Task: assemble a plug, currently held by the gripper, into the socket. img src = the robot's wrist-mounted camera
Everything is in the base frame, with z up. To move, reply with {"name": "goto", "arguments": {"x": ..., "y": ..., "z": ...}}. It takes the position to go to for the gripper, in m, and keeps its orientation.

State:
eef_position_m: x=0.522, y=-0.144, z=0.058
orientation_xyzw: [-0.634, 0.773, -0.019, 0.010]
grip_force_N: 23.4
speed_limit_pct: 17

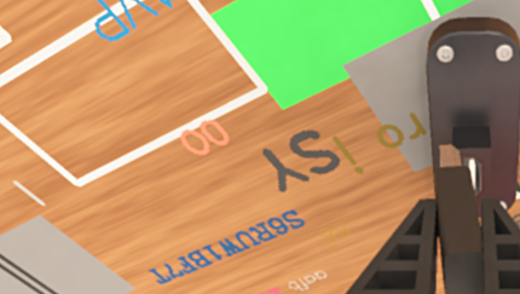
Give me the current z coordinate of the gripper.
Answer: 0.058
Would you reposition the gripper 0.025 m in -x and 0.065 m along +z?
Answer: {"name": "goto", "arguments": {"x": 0.497, "y": -0.144, "z": 0.123}}
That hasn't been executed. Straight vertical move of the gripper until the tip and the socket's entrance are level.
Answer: {"name": "goto", "arguments": {"x": 0.522, "y": -0.144, "z": 0.036}}
